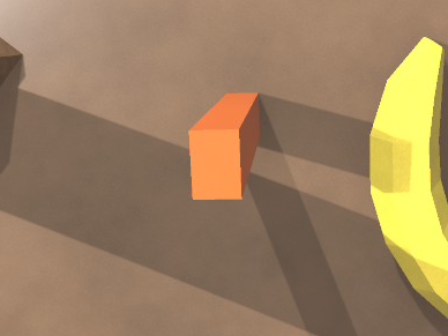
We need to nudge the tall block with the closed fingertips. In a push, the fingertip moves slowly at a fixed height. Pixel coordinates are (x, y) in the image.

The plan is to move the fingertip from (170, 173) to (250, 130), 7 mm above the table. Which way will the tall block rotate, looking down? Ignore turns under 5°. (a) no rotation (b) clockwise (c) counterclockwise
c
